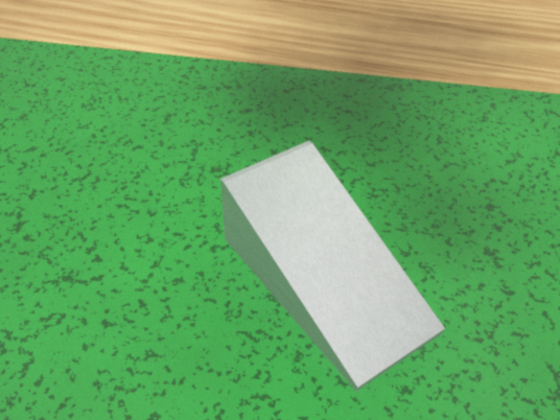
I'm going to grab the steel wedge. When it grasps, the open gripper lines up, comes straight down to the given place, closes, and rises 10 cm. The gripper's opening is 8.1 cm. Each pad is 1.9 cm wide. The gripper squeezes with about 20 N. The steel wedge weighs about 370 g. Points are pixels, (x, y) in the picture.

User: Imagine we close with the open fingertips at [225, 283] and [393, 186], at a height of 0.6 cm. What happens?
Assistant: It's held firmly, and lifts cleanly.
